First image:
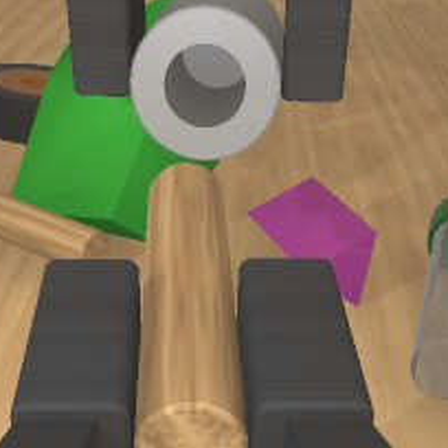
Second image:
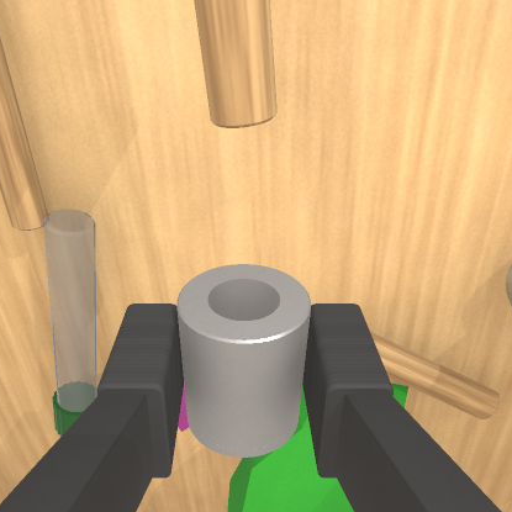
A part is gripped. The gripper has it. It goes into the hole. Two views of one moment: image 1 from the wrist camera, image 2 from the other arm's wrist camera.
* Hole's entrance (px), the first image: x=204, y=86
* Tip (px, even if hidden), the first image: x=186, y=197
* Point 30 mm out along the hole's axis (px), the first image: x=183, y=141
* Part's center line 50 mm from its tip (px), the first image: x=190, y=407
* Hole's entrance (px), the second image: x=243, y=298
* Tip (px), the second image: x=244, y=119
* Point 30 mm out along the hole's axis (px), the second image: x=245, y=124
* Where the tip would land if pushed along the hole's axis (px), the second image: x=242, y=273
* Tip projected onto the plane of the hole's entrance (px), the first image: x=204, y=139
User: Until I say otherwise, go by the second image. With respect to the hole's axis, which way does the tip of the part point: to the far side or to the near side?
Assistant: Near side
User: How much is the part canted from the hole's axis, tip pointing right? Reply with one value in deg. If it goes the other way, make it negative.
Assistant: +7
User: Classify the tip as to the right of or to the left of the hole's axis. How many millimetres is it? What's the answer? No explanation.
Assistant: Left, 0.2 mm
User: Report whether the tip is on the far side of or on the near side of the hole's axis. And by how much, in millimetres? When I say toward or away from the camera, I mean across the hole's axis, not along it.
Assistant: Far side, 8.4 mm
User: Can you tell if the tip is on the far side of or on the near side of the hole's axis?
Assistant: Far side
